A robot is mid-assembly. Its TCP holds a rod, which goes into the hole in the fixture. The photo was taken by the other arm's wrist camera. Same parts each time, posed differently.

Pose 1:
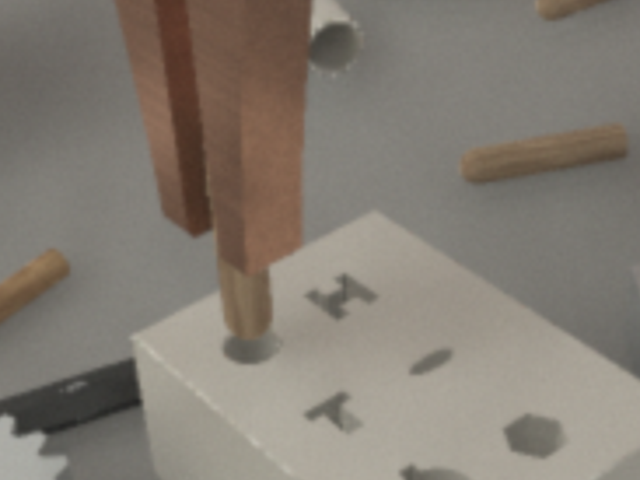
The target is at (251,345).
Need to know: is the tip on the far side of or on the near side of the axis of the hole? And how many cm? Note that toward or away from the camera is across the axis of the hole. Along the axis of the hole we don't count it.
0.0 cm
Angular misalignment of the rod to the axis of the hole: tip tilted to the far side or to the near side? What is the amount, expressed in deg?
0°
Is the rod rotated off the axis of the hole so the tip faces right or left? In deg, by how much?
0°
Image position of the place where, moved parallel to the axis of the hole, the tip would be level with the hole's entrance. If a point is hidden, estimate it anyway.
(251,345)
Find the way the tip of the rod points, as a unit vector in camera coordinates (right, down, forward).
[0.10, 0.75, 0.65]
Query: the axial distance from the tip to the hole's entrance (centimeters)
0.2

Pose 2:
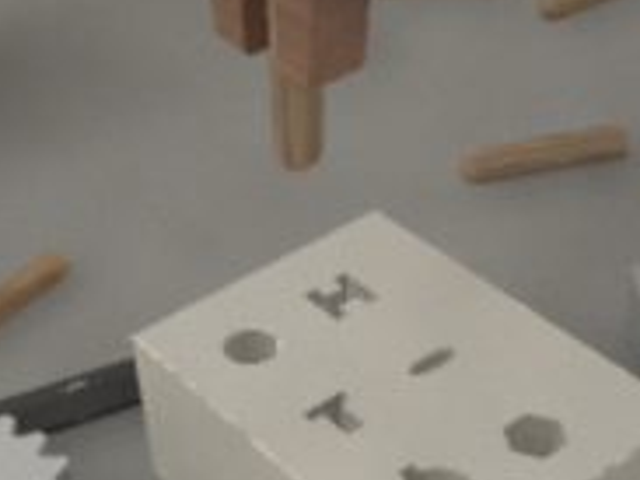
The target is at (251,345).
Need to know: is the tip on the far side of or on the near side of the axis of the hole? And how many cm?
0.9 cm to the far side
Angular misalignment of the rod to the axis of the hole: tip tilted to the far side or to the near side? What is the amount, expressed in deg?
2° to the far side
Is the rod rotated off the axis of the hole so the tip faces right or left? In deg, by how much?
3° left
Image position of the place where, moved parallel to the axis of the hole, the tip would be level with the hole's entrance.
(307,303)
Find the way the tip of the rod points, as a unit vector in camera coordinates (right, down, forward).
[0.05, 0.74, 0.67]
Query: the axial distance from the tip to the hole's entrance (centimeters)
2.6

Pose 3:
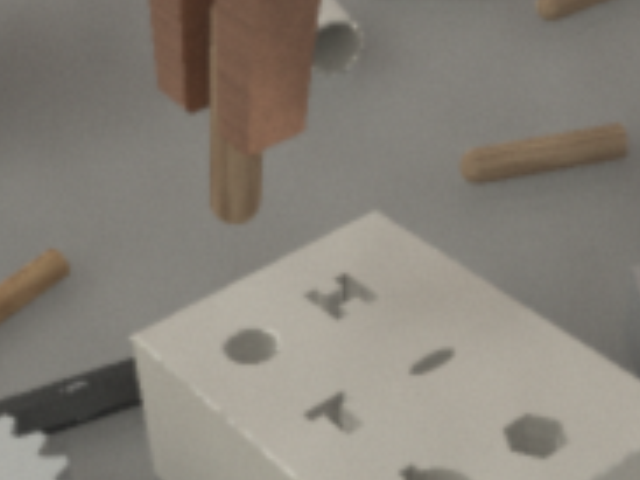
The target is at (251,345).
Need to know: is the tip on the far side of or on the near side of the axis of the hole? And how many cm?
0.5 cm to the far side
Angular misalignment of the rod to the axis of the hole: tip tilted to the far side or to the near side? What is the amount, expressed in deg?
4° to the far side
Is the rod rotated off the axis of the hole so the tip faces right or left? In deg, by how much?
6° left
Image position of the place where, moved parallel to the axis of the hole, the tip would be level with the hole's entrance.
(246,326)
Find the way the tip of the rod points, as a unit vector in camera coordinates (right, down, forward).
[-0.01, 0.71, 0.70]
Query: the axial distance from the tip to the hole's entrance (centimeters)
2.0

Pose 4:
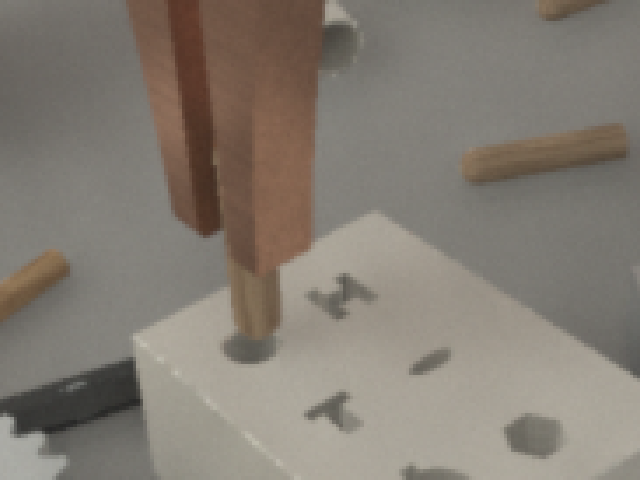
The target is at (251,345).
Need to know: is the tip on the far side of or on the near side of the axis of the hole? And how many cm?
0.1 cm to the far side
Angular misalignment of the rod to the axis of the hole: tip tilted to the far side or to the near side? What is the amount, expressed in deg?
0°
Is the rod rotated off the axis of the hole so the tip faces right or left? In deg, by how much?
0°
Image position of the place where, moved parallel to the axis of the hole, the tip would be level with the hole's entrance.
(259,339)
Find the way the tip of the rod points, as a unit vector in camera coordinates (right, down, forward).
[0.10, 0.75, 0.66]
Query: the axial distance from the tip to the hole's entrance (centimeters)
0.1

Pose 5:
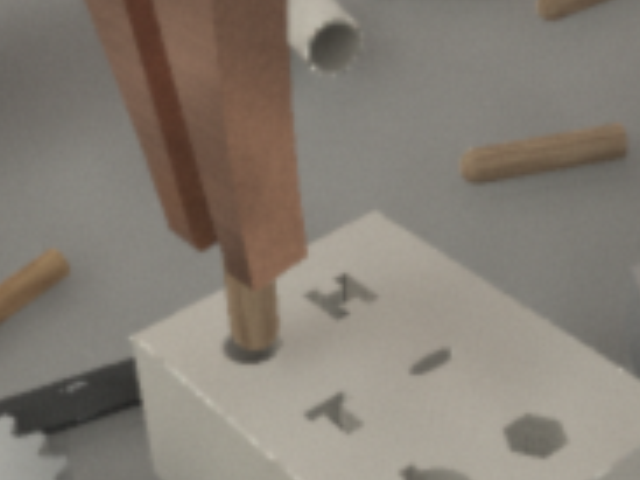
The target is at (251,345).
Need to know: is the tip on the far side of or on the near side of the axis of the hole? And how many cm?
0.1 cm to the near side
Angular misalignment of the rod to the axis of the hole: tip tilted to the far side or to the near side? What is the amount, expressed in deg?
0°
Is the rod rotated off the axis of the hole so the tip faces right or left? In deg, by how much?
0°
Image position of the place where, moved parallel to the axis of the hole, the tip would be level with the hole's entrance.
(256,349)
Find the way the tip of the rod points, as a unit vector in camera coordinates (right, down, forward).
[0.10, 0.75, 0.65]
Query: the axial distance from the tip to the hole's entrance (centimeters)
0.1
